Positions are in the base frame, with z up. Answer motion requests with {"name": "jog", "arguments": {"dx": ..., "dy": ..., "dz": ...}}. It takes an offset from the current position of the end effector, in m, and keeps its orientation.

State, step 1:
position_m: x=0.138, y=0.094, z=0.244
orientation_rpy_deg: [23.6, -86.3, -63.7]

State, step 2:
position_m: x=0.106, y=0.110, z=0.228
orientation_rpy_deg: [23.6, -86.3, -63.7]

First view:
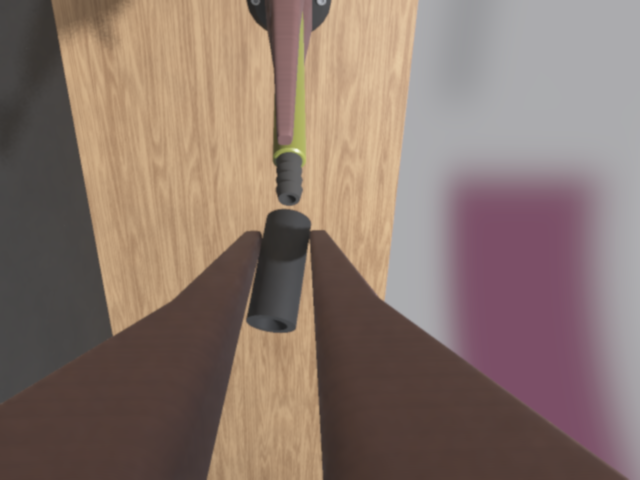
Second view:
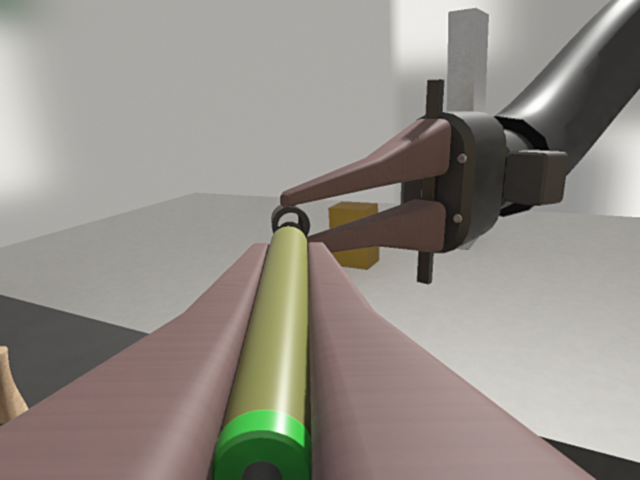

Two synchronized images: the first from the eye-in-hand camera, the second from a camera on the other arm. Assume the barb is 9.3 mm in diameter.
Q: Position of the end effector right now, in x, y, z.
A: x=0.106, y=0.110, z=0.228
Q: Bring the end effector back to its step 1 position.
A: {"name": "jog", "arguments": {"dx": 0.032, "dy": -0.016, "dz": 0.016}}
